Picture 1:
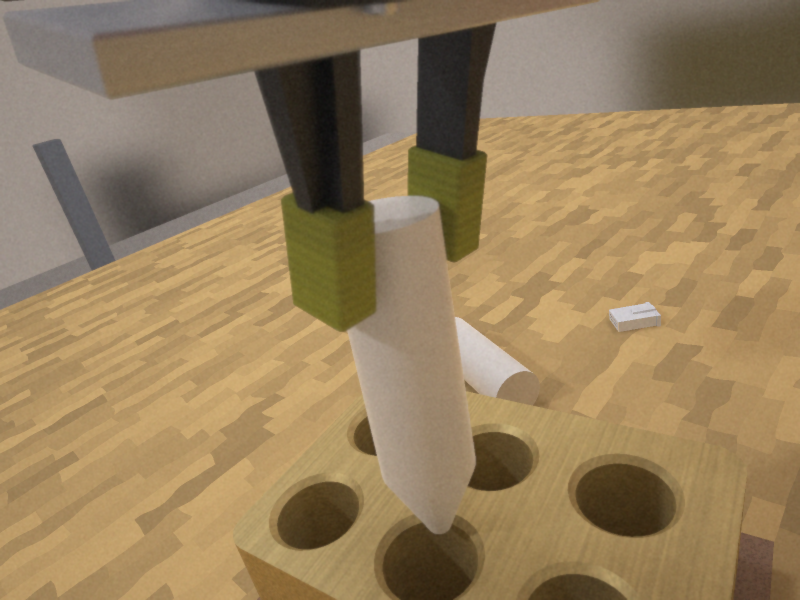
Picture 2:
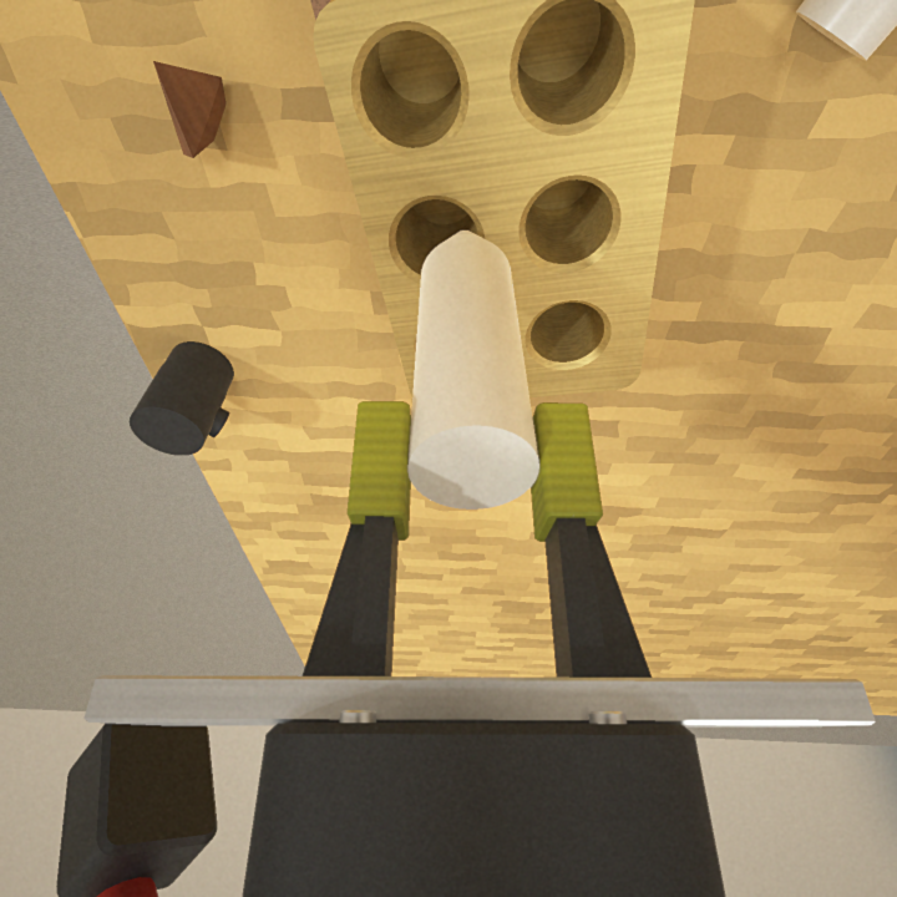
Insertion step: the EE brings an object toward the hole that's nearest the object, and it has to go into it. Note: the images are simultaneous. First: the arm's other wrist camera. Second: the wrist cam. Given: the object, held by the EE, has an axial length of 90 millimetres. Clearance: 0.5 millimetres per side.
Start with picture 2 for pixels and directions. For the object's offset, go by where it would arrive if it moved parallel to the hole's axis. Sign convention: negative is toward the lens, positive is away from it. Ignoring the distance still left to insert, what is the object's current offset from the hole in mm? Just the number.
-3.0
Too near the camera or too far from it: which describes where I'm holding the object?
Too near the camera.
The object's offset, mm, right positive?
8.4 mm
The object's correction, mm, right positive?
-8.4 mm
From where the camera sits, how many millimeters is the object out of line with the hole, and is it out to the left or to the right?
8.4 mm, to the right
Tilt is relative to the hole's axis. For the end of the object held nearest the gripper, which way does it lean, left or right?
right
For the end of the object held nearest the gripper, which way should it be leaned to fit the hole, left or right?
left
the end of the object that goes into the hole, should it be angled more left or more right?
right
